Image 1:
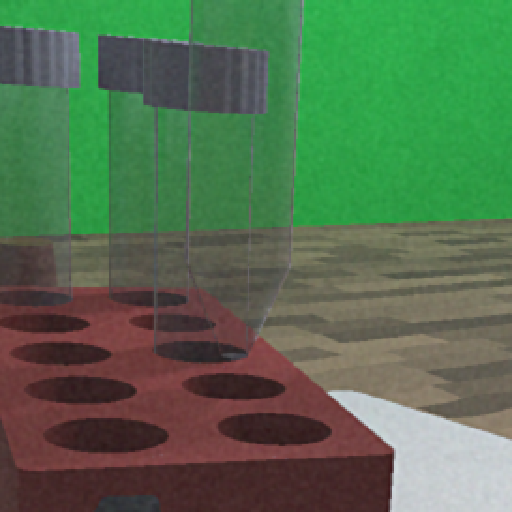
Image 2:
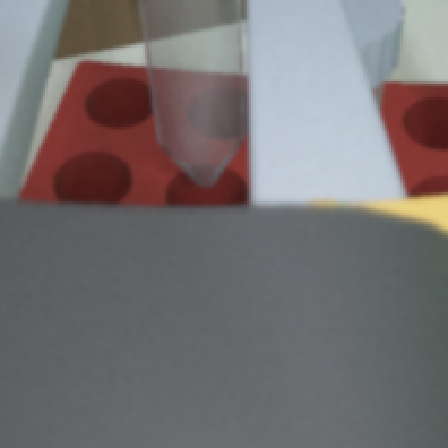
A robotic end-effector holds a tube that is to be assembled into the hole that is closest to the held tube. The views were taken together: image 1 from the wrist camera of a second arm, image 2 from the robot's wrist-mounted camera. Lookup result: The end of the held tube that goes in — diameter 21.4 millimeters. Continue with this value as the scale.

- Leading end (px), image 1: (234, 355)
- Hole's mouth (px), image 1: (233, 386)
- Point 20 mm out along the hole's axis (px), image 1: (236, 292)
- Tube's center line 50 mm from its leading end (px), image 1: (243, 107)
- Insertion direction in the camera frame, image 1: [-0.08, 0.94, 0.33]
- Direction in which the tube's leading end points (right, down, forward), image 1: [-0.09, 0.94, 0.33]
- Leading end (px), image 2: (205, 179)
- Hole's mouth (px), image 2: (207, 194)
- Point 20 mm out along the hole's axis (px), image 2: (202, 146)
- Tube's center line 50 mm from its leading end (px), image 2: (192, 36)
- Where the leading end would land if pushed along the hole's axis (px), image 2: (207, 194)
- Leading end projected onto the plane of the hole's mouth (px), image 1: (233, 386)

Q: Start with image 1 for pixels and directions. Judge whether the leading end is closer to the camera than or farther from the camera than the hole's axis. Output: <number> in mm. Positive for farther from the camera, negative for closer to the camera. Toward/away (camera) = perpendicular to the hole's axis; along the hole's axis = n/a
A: 0.0

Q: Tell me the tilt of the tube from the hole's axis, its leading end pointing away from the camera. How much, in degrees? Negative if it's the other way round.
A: 0
